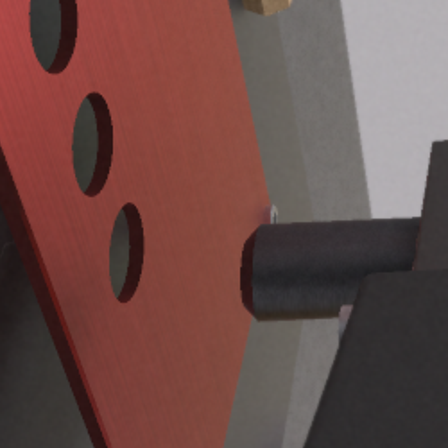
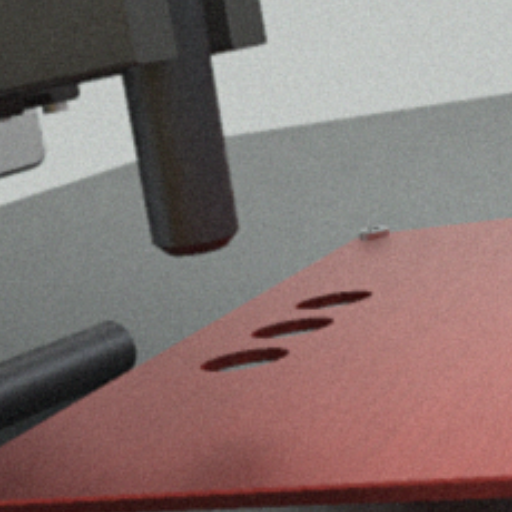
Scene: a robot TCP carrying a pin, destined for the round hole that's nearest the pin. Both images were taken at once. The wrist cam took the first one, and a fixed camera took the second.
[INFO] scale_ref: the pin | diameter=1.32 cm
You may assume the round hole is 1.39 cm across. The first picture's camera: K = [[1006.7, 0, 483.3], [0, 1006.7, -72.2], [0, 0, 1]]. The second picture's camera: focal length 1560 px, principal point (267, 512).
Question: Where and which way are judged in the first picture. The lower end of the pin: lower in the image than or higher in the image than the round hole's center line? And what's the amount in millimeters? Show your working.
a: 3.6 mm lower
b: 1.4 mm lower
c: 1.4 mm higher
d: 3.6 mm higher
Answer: Leading end at (246, 272), round hole at (127, 252)
Gap along the axis ≈ 17.7 mm
Pushed straight in, it lands at (122, 279)
Its miss has a component of 26.8 px down in the image
Scale that way ≈ 7.35 px/mm
Offset = 26.8 / 7.35 = 3.6 mm
Answer: a
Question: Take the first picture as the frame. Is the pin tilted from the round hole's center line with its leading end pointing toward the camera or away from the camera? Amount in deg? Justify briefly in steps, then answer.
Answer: If it were straight, the pin would be seen about 76° from end-on
It's seen about 79° from end-on
Its tail end leans 79 - 76 = 3° away from the camera, so its leading end points toward the camera
Answer: toward, 3°
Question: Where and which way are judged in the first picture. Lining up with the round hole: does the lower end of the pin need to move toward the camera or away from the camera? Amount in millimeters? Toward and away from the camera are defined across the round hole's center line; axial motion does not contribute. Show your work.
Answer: The first picture: leading end at (246, 272), round hole at (127, 252)
The second picture: leading end at (197, 248), round hole at (244, 359)
Let g be the gap along the axis, d the offset away from the first picture's camera, and s the offset downward in the first picture
s ≈ 3.7 mm
In the first picture it looks 16.2 mm out along the axis: 0.94 g + 0.34 d = 16.2
In the second picture it looks 17.4 mm out along the axis: 0.98 g - 0.19 d - 0.06 s = 17.4
Solving: g = 17.7 mm, d = -1.3 mm
Answer: away, 1.3 mm
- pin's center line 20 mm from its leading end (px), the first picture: (387, 266)
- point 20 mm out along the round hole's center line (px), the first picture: (265, 245)
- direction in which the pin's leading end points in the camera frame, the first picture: [-1.00, 0.03, -0.05]
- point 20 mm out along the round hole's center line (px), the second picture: (221, 229)
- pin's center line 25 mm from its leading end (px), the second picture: (168, 77)
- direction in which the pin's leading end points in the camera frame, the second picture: [0.15, 0.92, 0.35]
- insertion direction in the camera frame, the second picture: [0.17, 0.94, 0.30]
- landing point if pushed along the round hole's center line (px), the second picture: (219, 363)
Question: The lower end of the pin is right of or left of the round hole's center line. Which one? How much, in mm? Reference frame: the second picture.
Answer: left, 3.9 mm
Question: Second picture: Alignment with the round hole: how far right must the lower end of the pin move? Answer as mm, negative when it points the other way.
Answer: 3.9
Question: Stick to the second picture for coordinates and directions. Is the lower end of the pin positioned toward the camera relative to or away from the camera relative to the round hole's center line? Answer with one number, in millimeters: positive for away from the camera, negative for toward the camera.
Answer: 0.2
